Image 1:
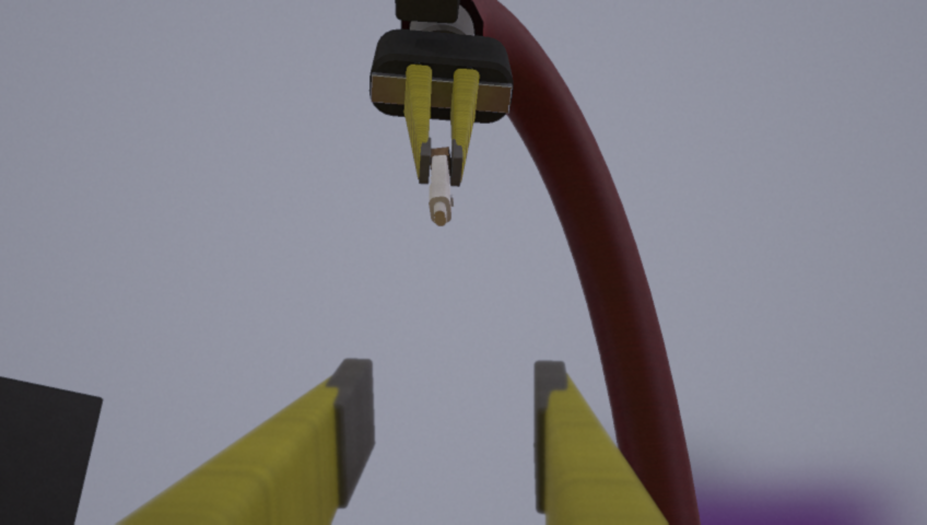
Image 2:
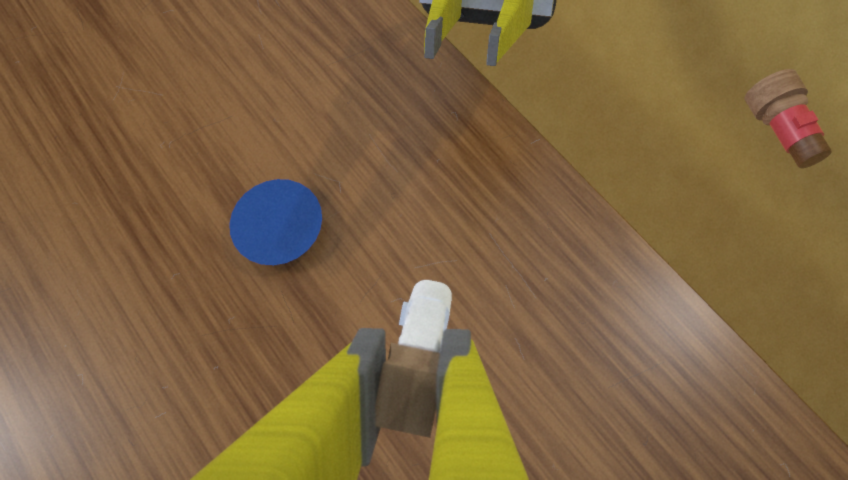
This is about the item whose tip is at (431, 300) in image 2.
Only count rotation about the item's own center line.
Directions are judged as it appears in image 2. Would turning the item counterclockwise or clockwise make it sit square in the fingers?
counterclockwise
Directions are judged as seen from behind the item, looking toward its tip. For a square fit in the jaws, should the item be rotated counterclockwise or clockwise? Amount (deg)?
counterclockwise, 11°
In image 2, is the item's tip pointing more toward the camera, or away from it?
away
